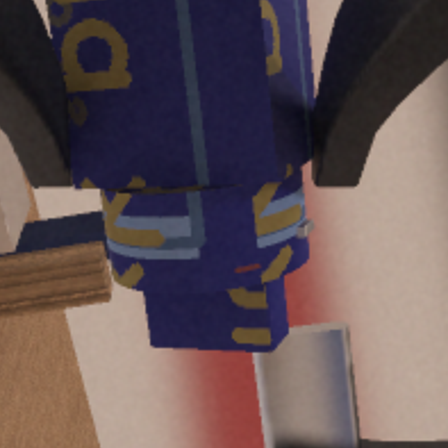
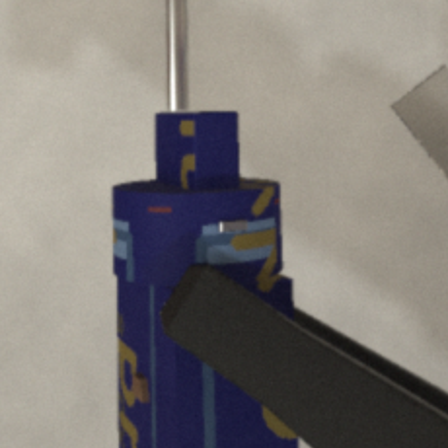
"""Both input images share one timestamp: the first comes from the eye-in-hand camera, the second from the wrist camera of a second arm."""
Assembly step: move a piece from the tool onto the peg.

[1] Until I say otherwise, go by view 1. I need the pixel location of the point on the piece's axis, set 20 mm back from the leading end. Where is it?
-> (204, 209)

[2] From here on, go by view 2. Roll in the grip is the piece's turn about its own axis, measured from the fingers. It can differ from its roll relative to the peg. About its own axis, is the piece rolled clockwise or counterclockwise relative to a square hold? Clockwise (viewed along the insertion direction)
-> Clockwise

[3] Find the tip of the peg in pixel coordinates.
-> (178, 109)

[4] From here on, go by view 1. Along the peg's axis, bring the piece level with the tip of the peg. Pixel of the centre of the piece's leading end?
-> (220, 345)

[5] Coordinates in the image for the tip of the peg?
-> (299, 330)

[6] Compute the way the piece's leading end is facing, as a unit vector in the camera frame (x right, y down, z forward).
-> [0.12, 0.97, 0.22]

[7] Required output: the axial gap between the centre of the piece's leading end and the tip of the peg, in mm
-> 1

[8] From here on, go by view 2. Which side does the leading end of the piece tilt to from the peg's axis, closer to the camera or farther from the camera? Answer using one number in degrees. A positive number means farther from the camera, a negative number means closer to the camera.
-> 1.1

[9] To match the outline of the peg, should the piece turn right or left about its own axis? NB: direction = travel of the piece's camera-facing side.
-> Left

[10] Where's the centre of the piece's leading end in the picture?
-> (194, 111)

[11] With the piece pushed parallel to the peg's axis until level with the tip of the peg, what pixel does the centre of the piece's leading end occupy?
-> (194, 107)

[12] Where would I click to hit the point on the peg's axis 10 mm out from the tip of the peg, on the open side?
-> (179, 174)

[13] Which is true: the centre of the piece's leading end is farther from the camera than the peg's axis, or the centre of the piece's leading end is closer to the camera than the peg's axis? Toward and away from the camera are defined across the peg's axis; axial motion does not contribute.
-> Farther

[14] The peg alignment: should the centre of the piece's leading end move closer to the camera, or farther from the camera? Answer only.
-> Closer

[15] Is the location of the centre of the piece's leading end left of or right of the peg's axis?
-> Right

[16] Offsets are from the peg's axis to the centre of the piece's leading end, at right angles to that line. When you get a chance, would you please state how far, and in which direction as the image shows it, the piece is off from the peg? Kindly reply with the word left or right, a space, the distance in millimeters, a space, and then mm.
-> right 2 mm

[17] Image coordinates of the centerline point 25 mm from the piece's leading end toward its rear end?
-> (197, 263)

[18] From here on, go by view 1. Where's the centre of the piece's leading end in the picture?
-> (219, 340)

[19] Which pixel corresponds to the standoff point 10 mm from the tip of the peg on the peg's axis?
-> (291, 266)

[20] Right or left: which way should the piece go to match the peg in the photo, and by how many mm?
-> Right, 12 mm

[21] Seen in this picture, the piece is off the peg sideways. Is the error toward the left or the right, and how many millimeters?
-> Toward the left, 12 mm
